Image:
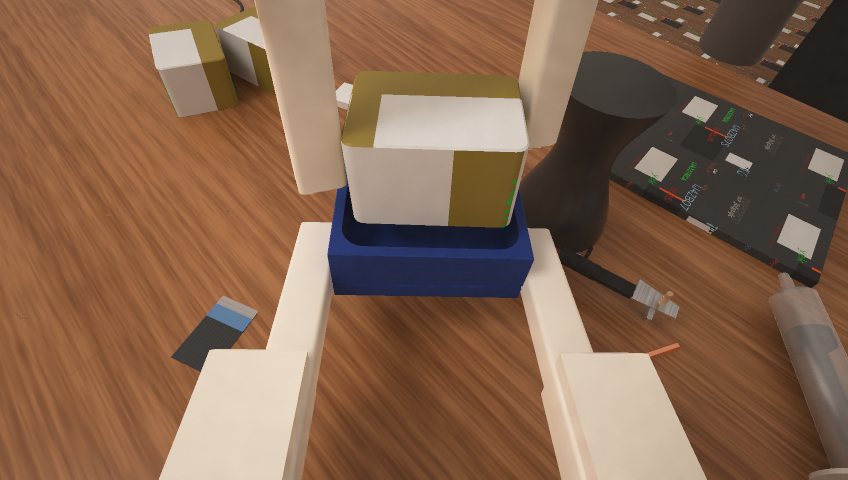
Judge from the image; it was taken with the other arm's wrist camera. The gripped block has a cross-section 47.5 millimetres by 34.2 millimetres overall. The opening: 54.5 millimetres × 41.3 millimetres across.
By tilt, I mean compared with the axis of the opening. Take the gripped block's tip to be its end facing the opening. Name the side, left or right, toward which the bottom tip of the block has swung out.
right
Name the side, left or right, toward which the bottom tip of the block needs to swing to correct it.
left
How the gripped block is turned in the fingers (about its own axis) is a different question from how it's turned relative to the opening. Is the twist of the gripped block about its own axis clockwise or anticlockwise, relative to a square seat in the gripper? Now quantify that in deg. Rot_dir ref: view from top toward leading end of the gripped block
Clockwise, 22°
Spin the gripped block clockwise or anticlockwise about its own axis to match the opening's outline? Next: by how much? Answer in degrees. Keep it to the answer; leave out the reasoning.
Anticlockwise, 3°
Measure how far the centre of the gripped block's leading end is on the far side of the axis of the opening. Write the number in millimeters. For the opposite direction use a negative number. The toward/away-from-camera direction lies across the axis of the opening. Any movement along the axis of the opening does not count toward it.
2.0
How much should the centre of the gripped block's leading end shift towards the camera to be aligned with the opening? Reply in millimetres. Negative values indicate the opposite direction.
2.0
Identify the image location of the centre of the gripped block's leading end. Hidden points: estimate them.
(433, 186)
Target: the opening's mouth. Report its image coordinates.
(430, 197)
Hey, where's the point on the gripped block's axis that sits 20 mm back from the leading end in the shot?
(434, 136)
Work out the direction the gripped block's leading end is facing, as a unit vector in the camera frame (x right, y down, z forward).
[-0.02, 0.62, 0.78]
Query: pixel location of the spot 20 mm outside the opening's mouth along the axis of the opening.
(435, 149)
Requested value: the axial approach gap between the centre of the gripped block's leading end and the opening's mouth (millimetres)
3.4 mm
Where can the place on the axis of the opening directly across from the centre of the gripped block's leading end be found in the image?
(431, 190)
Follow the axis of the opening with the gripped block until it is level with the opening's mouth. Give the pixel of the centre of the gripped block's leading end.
(432, 193)
